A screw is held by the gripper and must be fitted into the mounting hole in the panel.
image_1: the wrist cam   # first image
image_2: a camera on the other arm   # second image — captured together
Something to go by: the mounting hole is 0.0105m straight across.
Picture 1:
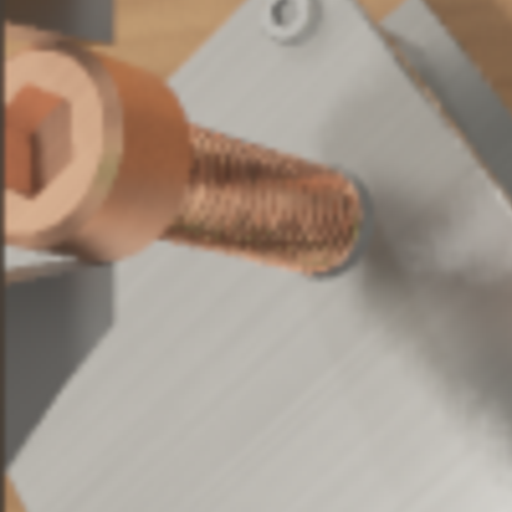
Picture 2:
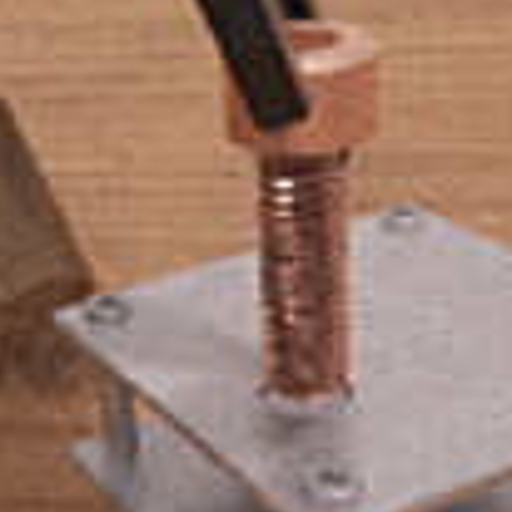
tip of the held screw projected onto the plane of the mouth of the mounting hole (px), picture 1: x=324, y=221
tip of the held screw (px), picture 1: x=316, y=219
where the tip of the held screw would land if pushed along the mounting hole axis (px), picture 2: x=306, y=391
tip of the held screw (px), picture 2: x=306, y=382
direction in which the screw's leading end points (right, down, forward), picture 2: [0.11, 0.89, 0.44]
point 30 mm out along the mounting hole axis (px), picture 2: x=301, y=142
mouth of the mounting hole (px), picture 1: x=324, y=222
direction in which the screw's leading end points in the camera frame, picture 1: [0.55, 0.17, 0.82]
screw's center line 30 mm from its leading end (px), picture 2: x=301, y=131
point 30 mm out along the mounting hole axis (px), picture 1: x=122, y=167
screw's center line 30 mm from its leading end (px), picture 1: x=111, y=164
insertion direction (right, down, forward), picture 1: [0.55, 0.17, 0.82]
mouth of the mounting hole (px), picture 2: x=306, y=391
